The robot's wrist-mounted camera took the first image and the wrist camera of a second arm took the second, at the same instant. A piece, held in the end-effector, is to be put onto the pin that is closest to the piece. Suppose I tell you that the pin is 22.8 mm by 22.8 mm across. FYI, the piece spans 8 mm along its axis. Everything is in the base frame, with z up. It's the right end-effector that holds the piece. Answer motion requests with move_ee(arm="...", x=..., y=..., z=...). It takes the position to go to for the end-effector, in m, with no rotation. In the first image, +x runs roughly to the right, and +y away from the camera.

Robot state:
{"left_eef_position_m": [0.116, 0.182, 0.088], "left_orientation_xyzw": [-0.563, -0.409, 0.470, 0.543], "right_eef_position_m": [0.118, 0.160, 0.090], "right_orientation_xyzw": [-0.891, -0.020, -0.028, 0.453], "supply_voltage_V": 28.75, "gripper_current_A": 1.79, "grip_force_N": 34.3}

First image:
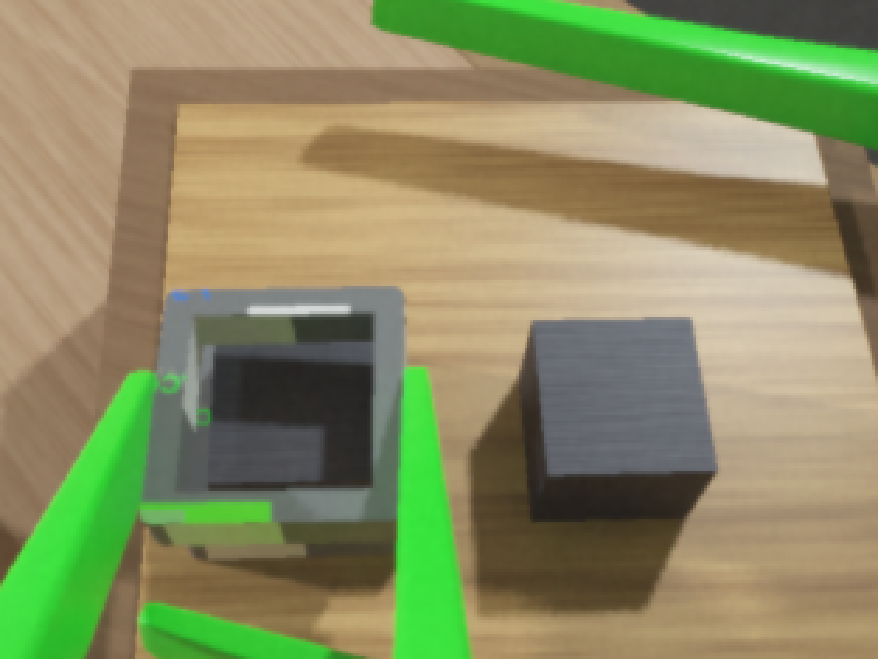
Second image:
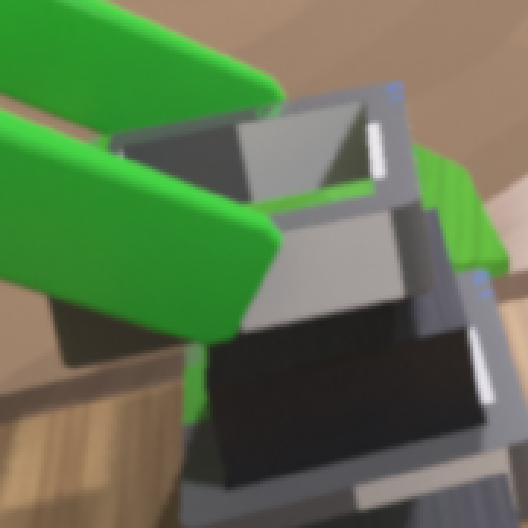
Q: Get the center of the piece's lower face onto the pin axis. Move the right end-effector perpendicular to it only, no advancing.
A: move_ee(arm="right", x=0.119, y=0.166, z=0.090)

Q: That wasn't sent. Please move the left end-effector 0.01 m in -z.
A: move_ee(arm="left", x=0.116, y=0.182, z=0.078)
